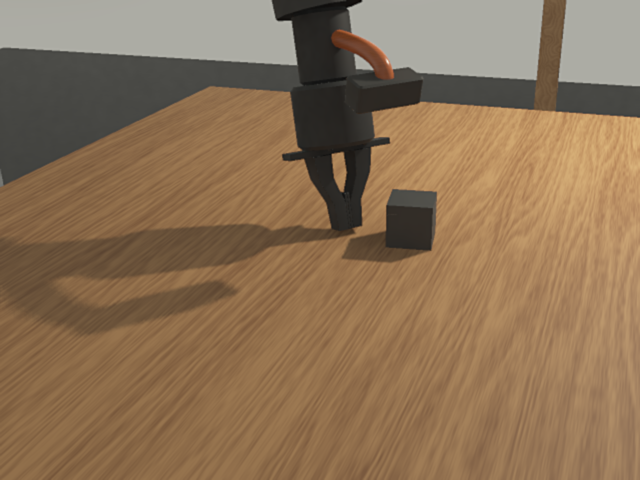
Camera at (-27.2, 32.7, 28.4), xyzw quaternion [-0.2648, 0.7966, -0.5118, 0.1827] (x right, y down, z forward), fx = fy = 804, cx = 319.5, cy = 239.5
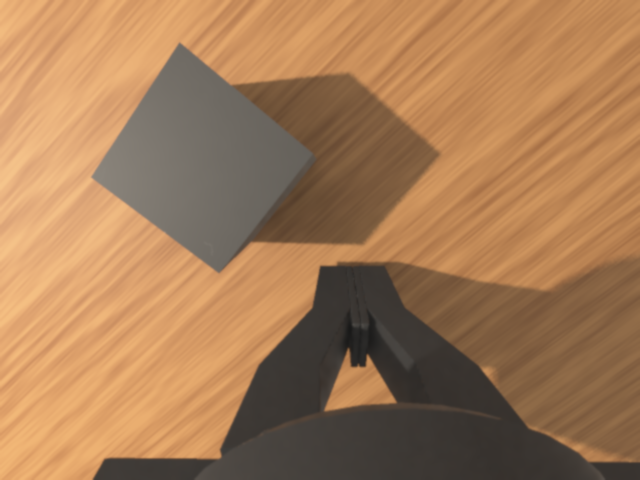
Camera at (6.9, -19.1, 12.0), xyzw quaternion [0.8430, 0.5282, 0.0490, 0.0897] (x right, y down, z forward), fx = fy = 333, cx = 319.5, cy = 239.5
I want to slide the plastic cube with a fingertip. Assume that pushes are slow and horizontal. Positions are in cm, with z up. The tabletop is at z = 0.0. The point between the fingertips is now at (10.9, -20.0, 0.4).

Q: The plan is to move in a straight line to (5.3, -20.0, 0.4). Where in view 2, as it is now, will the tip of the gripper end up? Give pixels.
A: (280, 140)

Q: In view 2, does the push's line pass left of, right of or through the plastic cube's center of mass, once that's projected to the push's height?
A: Right of it

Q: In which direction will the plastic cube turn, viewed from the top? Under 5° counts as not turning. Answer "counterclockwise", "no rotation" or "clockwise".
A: counterclockwise
